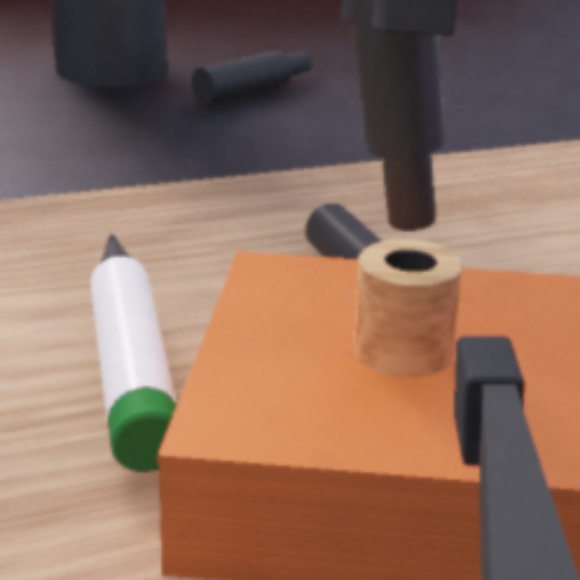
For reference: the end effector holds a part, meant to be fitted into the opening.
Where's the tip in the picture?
(412, 221)
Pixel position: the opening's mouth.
(410, 260)
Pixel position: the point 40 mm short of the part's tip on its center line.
(398, 63)
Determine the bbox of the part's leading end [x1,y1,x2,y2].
[389, 211, 435, 231]
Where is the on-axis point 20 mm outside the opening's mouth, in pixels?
(416, 184)
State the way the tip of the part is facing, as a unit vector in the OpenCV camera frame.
[0.11, 0.90, 0.43]
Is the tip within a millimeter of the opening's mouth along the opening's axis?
no
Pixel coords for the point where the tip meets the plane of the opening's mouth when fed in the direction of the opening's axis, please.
(409, 252)
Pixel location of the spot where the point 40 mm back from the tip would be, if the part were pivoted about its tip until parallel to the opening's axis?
(425, 61)
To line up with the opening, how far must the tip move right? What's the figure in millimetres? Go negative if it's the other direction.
0.4
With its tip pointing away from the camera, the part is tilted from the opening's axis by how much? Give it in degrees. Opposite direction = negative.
2
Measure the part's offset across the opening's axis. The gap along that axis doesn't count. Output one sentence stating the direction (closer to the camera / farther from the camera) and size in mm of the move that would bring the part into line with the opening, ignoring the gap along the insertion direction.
Move it 4.2 mm closer to the camera.
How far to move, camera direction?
4.2 mm toward the camera.
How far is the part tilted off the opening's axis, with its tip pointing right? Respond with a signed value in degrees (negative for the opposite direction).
9
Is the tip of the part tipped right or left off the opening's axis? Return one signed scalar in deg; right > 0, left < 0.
9
